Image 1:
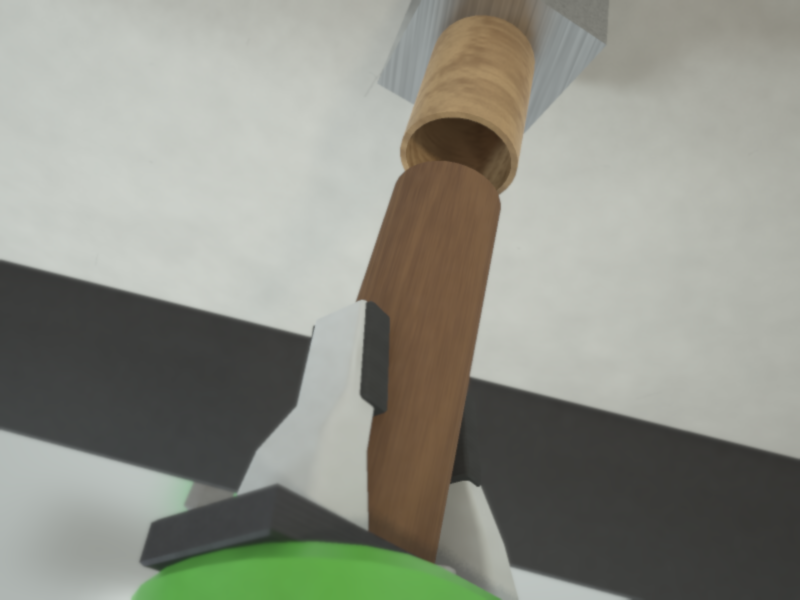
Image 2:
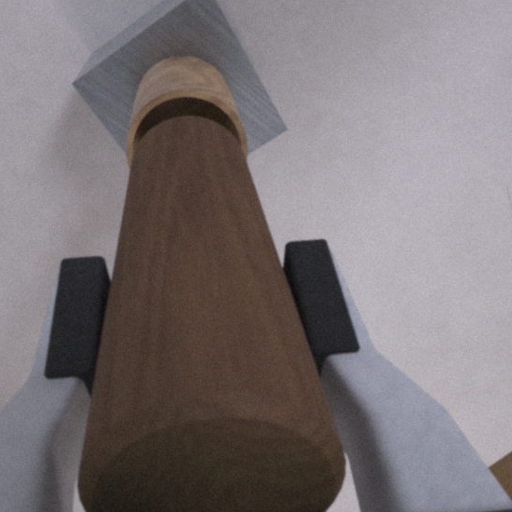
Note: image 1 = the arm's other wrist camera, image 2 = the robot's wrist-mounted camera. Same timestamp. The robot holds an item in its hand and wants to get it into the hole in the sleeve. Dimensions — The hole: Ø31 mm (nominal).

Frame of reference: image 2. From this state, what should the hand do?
It's lined up and straight, so guide it straight in.

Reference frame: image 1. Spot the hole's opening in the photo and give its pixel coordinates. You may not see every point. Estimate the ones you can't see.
(457, 161)

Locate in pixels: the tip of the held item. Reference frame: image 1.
(447, 198)

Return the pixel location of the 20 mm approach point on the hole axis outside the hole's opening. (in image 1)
(444, 211)

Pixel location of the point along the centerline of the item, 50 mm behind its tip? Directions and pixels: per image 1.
(406, 354)

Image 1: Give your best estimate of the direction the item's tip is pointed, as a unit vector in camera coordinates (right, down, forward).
[0.23, -0.81, 0.53]

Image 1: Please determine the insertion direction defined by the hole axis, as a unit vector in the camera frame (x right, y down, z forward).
[0.23, -0.81, 0.53]

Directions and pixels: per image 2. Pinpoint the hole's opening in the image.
(187, 153)

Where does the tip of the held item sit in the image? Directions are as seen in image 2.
(189, 172)

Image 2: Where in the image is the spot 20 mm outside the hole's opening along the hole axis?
(189, 180)

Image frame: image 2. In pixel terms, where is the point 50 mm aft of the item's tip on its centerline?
(197, 274)

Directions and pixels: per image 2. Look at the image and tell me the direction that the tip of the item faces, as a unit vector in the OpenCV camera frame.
[-0.09, -0.56, 0.82]

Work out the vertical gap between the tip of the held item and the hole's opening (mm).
15 mm

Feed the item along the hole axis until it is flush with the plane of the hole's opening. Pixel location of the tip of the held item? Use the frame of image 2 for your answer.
(187, 152)

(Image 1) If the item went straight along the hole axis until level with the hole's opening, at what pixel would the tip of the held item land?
(456, 161)

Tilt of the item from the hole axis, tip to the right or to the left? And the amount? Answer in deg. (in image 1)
0 degrees
